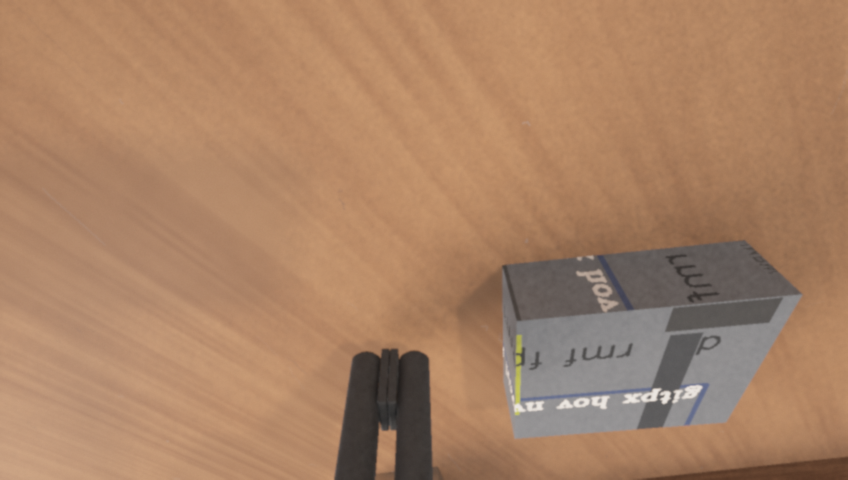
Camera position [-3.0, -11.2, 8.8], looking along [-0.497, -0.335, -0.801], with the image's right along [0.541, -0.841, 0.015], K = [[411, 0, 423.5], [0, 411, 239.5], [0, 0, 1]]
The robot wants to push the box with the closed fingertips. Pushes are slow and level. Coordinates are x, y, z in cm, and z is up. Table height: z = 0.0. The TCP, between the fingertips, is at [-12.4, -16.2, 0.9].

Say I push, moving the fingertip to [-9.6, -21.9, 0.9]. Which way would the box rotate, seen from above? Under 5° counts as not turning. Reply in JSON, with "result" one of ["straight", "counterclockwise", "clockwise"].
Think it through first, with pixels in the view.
The push goes from [391, 362] to [589, 372].
In the view, it goes mostly right.
The center of mass is at [619, 347].
The push's line passes below the center of mass.
Pushing right, below the center of mass, turns it counterclockwise.
Answer: {"result": "counterclockwise"}

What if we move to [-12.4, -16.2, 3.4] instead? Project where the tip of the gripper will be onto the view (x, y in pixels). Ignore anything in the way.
[383, 441]

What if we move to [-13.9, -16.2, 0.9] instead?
[368, 386]
